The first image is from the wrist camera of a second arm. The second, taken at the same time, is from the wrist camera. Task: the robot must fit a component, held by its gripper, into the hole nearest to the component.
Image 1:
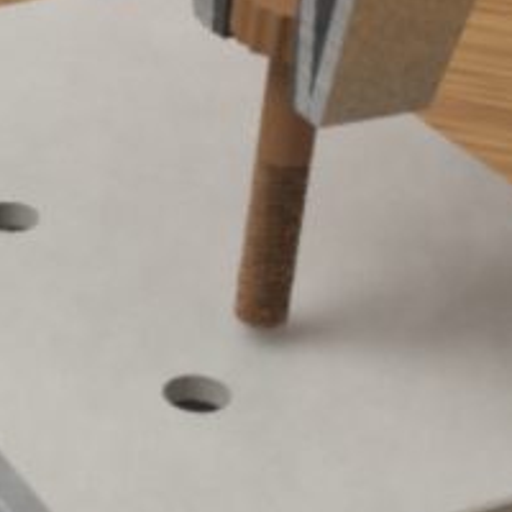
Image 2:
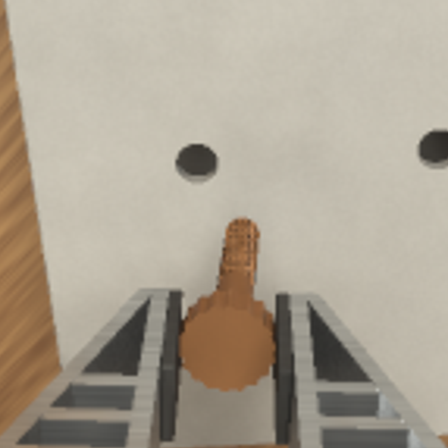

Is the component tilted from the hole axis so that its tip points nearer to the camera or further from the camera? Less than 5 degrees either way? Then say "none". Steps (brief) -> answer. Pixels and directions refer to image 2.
Tip at [242, 232]
30 mm back along its center line: [228, 335]
If it were straight, that would be at [241, 335]
The difference has a component of 1.2 px further from the camera
At about 7.08 px/mm, that's 1.2 / 7.08 = 0.2 mm
Its back end leans asin(0.2 / 30) = 0° that way
=> none

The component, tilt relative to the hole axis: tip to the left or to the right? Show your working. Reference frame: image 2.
Tip at [242, 232]
30 mm back along its center line: [228, 335]
If it were straight, that would be at [241, 335]
The difference has a component of 12.5 px to the left
At about 8.13 px/mm, that's 12.5 / 8.13 = 1.5 mm
Its back end leans asin(1.5 / 30) = 3° that way, so its tip points to the right
=> right

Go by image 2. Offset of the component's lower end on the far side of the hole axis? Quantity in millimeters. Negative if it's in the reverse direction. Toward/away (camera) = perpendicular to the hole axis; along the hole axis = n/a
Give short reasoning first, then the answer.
Image 2: tip at [242, 232], hole at [197, 163]
Image 1: tip at [260, 314], hole at [197, 393]
Let g be the gap along the axis, d the offset away from image 2's camera, and s the offset to the right in image 2
s ≈ 7.0 mm
In image 2 it looks 9.1 mm out along the axis: 0.37 g + 0.93 d - 0.05 s = 9.1
In image 1 it looks 7.7 mm out along the axis: 0.83 g + 0.26 d + 0.49 s = 7.7
Solving: g = 2.2 mm, d = 9.3 mm
=> 9.3

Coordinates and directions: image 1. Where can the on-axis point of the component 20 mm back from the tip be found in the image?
[288, 125]

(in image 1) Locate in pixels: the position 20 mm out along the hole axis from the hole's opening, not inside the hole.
[216, 196]

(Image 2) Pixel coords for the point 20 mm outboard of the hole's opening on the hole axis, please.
[191, 222]

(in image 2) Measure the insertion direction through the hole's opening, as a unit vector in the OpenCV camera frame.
[0.00, -0.47, 0.88]

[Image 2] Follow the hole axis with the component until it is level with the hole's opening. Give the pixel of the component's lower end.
[242, 226]

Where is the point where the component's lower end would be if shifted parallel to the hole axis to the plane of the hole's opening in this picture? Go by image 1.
[258, 335]

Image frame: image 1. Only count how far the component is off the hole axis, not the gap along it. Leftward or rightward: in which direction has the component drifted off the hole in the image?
Rightward
